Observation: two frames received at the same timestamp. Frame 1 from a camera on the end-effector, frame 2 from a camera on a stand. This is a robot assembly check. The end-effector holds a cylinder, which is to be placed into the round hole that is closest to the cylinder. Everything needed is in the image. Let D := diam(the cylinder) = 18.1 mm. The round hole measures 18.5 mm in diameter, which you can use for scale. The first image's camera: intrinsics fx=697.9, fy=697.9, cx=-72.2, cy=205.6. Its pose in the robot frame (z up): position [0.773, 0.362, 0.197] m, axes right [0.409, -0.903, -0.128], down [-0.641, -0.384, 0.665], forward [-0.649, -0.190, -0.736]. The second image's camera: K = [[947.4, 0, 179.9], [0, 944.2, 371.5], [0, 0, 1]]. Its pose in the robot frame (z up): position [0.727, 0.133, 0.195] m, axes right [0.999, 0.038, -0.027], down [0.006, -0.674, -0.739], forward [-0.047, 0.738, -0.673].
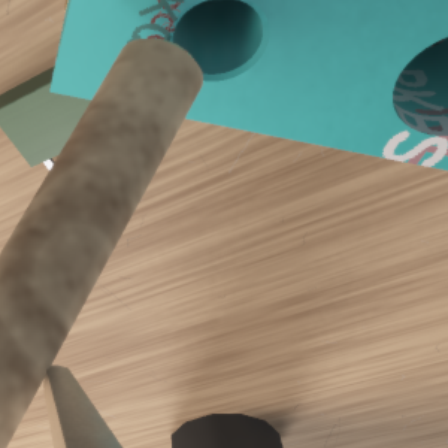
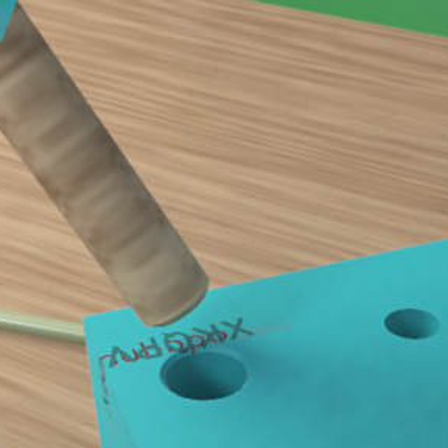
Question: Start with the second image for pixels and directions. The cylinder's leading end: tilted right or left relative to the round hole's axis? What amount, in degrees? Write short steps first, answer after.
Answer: Leading end at (180, 307)
50 mm back along its center line: (46, 120)
If it were straight, that would be at (165, 91)
The difference has a component of 124.5 px left
At about 4.99 px/mm, that's 124.5 / 4.99 = 24.9 mm
Its tail end leans asin(24.9 / 50) = 30° that way, so its leading end points right
So: 30° right

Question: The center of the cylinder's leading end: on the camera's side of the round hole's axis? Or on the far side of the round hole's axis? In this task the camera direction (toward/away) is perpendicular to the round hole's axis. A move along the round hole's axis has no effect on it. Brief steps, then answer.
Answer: The second image: leading end at (180, 307), round hole at (205, 371)
The first image: leading end at (164, 62), round hole at (217, 39)
Let g be the gap along the axis, d the offset away from the second image's camera, and s the offset to the right in the second image
s ≈ -4.8 mm
In the second image it looks 14.8 mm out along the axis: 0.8 g + 0.6 d + 0.01 s = 14.8
In the first image it looks 2.3 mm out along the axis: 0.47 g - 0.59 d - 0.65 s = 2.3
Solving: g = 11.0 mm, d = 10.1 mm
So: far side

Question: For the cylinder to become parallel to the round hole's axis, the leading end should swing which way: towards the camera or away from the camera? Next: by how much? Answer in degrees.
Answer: 11° away
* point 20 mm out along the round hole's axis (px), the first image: (224, 87)
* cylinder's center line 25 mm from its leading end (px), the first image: (111, 155)
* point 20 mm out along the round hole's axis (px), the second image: (201, 296)
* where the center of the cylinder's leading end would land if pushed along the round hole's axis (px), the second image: (183, 347)
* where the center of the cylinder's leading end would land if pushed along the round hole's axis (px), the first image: (163, 37)

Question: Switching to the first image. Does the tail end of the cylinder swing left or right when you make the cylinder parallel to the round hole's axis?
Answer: right

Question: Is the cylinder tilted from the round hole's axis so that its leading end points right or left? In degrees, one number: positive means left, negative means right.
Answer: -26
